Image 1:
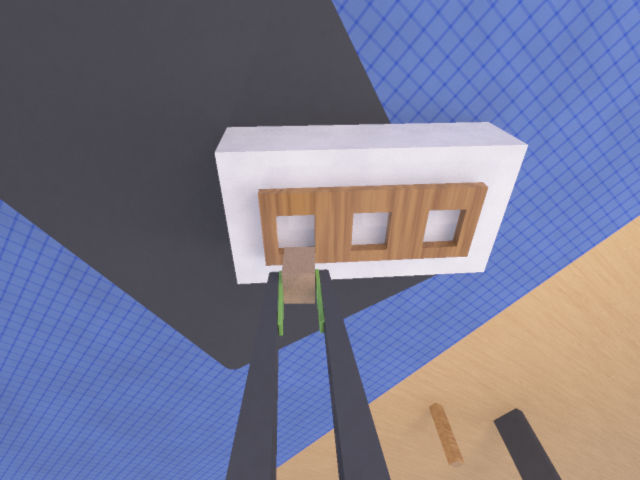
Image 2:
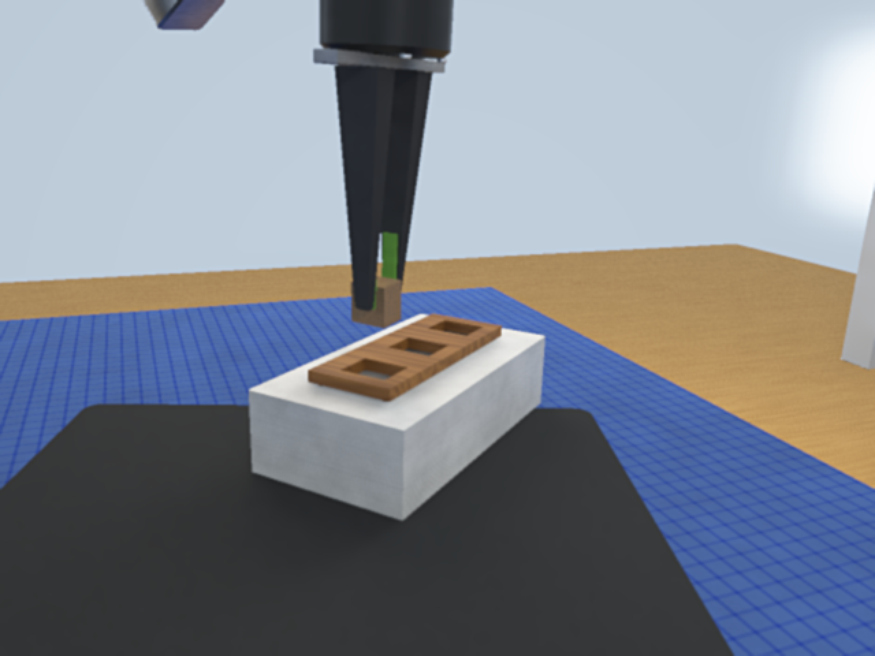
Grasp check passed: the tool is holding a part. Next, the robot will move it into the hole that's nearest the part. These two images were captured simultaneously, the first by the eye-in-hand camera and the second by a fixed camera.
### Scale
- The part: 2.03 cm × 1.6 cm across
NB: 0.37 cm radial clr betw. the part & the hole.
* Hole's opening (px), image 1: (296, 235)
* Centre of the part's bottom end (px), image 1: (300, 261)
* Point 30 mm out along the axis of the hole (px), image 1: (297, 265)
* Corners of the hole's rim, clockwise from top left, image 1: (275, 216), (315, 214), (315, 252), (278, 254)
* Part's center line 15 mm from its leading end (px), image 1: (299, 280)
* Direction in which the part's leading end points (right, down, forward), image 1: [-0.01, -0.58, 0.82]
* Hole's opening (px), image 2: (374, 368)
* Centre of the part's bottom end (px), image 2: (376, 320)
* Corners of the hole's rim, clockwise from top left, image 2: (340, 370), (365, 358), (408, 367), (384, 380)
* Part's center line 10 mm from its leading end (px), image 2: (376, 302)
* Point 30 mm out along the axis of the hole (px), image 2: (374, 314)
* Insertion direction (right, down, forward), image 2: [-0.03, 0.96, 0.29]
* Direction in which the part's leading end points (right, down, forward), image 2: [-0.01, 0.94, 0.35]
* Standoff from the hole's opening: 26.3 mm
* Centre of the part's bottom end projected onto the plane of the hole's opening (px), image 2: (376, 367)
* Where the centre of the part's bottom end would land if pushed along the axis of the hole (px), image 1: (299, 235)

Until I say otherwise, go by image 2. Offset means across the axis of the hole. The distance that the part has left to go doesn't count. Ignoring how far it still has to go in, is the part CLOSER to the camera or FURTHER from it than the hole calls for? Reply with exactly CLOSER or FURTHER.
FURTHER

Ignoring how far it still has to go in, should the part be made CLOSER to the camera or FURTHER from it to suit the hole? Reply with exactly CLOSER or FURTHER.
CLOSER

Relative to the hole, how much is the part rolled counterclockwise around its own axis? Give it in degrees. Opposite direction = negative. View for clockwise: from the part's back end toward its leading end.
0.0

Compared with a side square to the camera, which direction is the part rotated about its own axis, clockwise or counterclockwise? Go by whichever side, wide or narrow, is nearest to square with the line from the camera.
Clockwise
